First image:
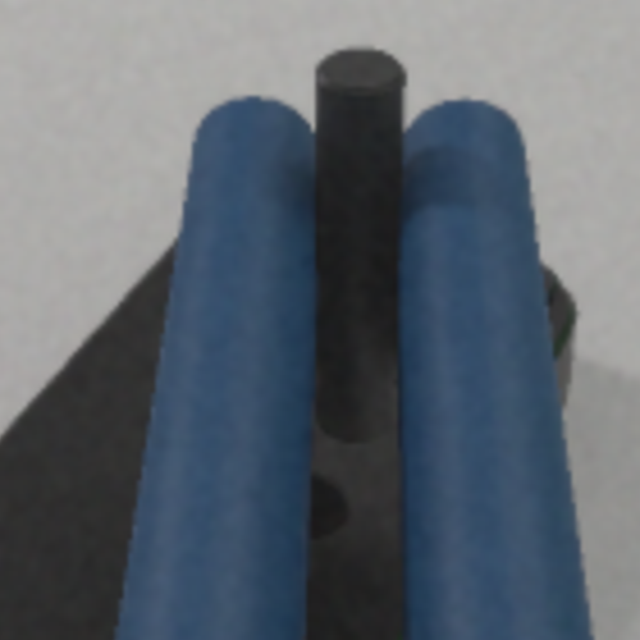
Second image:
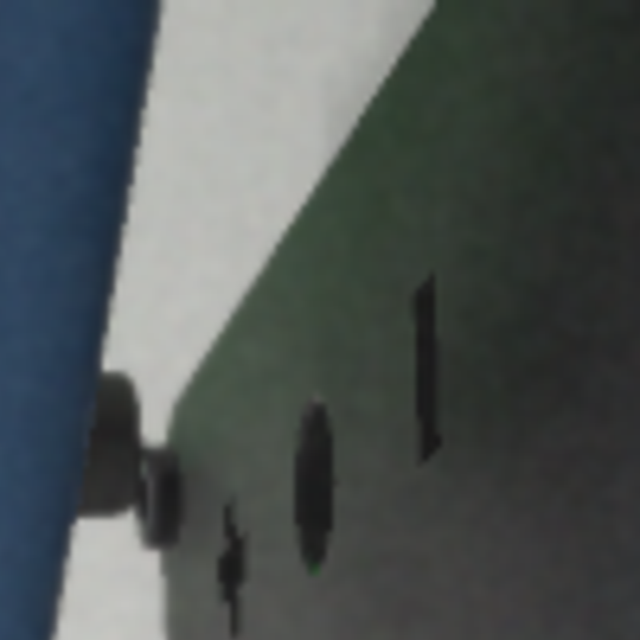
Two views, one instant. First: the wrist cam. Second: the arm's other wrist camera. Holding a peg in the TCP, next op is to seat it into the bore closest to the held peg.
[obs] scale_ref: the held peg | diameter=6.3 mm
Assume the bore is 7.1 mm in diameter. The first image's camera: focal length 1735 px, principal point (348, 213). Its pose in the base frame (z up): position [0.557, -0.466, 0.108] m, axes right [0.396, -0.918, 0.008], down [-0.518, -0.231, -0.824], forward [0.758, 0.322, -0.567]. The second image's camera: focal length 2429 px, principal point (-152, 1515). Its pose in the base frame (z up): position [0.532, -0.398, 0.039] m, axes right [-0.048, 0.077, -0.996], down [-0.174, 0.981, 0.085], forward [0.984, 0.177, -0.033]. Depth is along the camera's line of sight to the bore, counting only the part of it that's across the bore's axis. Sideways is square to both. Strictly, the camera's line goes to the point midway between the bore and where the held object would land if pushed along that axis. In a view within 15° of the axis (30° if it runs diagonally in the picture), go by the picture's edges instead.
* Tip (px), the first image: (355, 420)
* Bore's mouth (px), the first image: (304, 505)
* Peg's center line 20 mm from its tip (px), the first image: (358, 209)
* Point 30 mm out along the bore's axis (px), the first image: (301, 195)
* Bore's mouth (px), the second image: (313, 486)
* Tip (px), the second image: (132, 443)
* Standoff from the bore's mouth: 7.8 mm
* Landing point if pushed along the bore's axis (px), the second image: (295, 432)
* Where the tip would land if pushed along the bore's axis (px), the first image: (354, 492)

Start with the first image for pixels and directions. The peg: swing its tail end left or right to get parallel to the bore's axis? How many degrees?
0°

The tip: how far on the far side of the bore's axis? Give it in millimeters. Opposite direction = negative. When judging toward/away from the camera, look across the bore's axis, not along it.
+1.5

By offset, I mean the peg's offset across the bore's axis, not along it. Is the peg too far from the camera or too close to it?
Too far from the camera, by 1.5 mm.

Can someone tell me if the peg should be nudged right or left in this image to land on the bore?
It should be nudged left.

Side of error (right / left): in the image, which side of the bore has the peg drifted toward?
Right
